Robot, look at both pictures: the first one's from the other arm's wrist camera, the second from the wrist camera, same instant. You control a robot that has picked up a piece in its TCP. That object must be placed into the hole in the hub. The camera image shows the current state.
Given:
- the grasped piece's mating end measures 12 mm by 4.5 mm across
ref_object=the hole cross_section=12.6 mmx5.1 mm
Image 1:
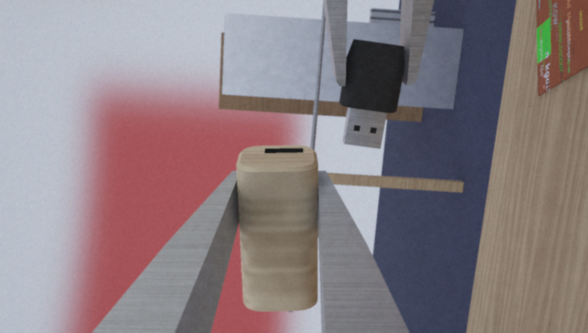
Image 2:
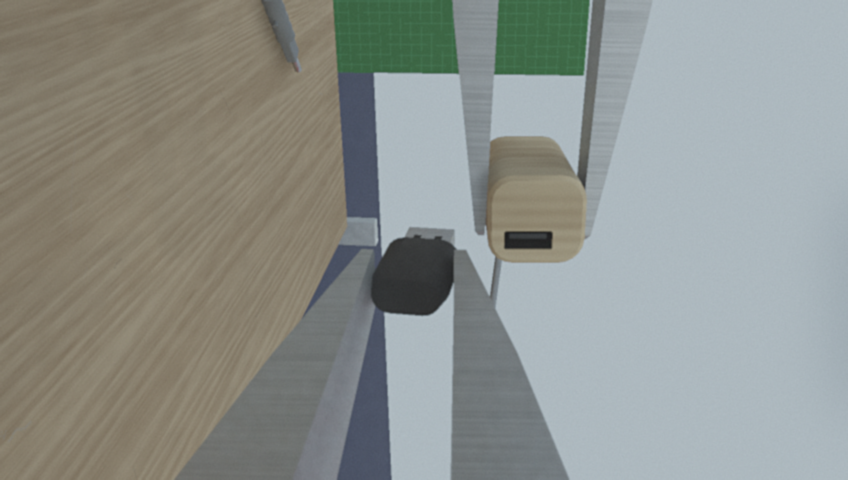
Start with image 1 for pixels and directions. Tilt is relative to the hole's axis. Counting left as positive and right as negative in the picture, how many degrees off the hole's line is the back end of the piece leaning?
-8°
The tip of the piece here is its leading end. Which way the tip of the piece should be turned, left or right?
It should be turned to the right.
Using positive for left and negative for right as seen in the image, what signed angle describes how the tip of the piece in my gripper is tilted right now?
8°
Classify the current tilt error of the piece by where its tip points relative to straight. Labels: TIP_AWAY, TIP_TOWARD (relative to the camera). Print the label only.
TIP_TOWARD
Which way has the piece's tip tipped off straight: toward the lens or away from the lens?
Toward the lens, by 7°.
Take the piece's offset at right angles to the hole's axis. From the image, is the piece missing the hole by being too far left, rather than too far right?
No
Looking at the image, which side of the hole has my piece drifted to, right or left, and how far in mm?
Right, 25.0 mm
